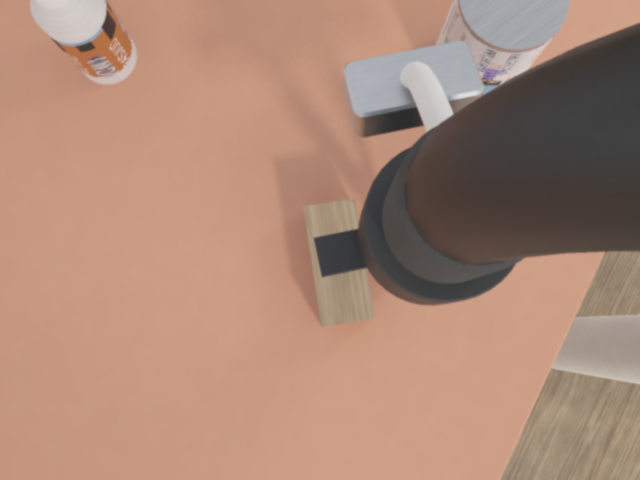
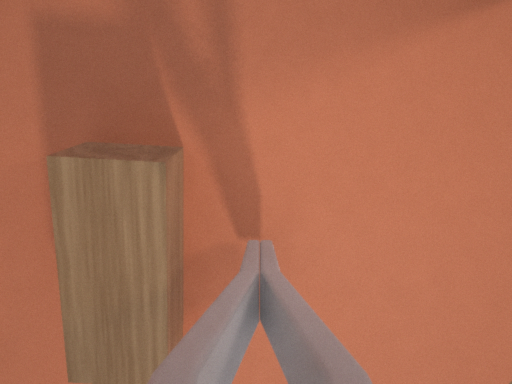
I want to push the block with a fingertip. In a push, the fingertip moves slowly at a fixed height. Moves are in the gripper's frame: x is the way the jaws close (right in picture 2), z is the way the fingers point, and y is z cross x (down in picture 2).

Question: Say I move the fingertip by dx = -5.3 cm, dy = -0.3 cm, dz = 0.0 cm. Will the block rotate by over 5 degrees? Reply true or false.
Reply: false

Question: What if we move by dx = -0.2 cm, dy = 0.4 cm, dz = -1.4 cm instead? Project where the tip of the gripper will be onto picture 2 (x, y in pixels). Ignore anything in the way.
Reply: (254, 292)

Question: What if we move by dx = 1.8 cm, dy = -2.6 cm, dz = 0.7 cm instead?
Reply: (306, 196)
